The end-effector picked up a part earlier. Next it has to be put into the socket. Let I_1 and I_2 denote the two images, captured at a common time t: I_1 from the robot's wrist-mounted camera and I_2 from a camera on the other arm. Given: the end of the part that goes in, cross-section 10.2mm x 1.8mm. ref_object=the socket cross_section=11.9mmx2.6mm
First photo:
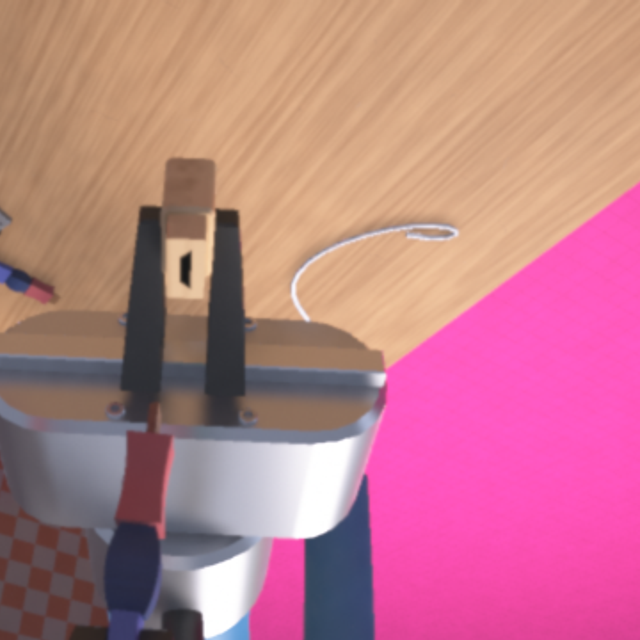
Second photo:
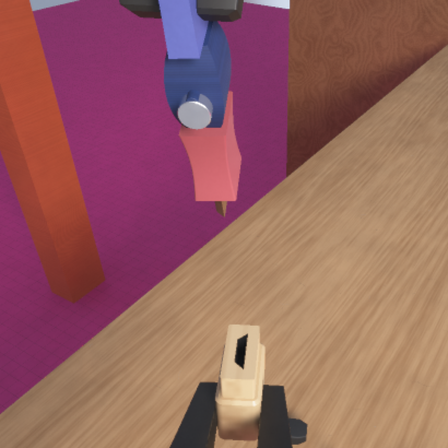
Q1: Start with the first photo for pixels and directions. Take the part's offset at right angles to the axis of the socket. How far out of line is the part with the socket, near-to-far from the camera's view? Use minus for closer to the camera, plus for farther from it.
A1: -5.4 mm
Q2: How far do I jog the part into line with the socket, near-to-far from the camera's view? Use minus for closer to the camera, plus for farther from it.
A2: +5.4 mm
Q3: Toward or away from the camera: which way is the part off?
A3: Toward the camera
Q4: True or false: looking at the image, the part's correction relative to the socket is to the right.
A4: True
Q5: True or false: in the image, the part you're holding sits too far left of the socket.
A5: True
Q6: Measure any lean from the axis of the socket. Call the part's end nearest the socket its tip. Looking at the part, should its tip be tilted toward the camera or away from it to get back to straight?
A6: away
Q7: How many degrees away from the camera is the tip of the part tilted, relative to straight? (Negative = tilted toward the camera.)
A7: -14°
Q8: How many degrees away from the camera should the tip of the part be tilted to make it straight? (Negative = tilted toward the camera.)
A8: 14°
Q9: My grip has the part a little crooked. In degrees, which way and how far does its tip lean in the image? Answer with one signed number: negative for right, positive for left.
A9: -3°
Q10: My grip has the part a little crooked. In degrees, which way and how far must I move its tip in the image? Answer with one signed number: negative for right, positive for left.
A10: 3°
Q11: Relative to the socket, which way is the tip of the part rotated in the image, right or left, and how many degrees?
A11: Right, 3 degrees
